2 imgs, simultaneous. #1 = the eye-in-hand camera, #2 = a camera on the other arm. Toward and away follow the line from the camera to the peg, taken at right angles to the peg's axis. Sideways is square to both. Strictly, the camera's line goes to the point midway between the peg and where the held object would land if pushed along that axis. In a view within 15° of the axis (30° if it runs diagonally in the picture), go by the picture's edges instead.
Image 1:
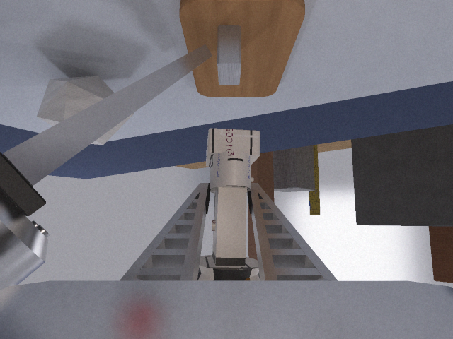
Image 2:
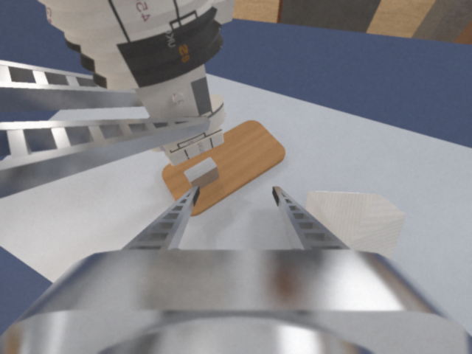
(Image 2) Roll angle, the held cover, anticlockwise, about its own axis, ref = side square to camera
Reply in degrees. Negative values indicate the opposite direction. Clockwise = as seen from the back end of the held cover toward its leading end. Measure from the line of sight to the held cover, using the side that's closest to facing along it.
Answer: 8
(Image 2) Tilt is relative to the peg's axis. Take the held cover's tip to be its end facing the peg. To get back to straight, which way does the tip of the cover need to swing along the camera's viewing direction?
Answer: Toward the camera
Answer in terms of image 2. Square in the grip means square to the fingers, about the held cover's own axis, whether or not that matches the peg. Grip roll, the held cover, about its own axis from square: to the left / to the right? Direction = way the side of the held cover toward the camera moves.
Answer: Left
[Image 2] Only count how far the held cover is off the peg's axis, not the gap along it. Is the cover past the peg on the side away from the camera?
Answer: Yes
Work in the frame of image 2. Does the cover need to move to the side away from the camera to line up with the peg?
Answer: No
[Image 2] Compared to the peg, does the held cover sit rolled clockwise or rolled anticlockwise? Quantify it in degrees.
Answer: 5° clockwise
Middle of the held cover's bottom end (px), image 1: [230, 139]
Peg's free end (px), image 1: [229, 74]
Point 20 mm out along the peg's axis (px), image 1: [229, 115]
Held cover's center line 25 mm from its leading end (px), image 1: [229, 192]
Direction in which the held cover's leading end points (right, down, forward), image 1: [0.03, -0.99, 0.16]
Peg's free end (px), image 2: [200, 169]
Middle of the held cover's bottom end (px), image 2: [192, 141]
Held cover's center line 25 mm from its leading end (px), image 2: [181, 112]
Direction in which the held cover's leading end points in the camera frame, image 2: [0.03, 0.45, 0.89]
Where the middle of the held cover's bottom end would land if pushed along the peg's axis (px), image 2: [201, 167]
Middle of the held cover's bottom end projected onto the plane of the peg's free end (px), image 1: [230, 76]
